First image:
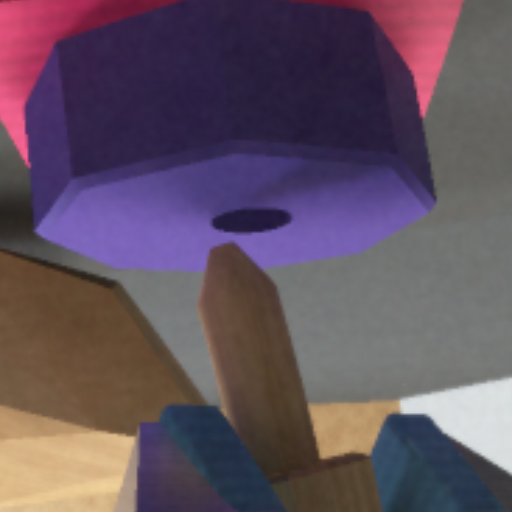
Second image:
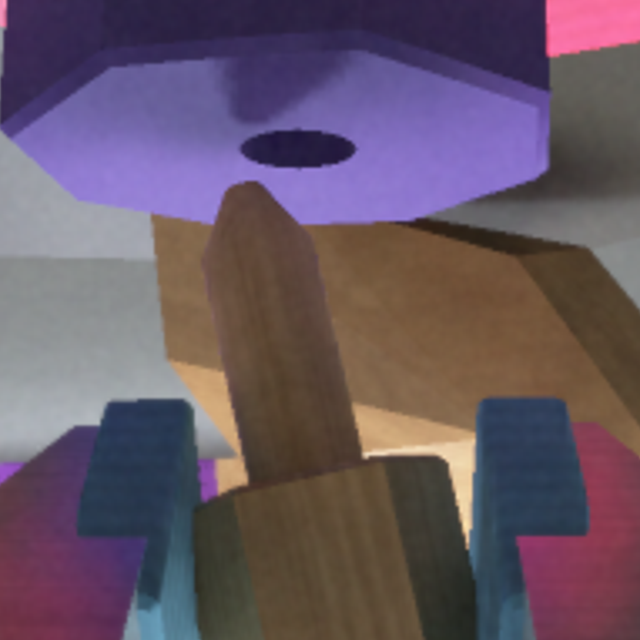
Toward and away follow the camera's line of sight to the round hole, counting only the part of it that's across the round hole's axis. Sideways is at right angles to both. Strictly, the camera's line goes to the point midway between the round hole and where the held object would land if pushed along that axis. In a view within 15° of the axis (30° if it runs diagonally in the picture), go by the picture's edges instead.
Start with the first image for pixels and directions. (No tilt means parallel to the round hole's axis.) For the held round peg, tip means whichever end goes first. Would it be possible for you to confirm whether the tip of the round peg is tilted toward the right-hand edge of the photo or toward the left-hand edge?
It is tilted toward the left-hand edge.

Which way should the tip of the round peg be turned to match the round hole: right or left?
Right

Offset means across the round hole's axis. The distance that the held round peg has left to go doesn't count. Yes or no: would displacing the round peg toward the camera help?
No

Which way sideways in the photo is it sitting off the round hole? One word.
left

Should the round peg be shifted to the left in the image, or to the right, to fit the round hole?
It should be shifted to the right.
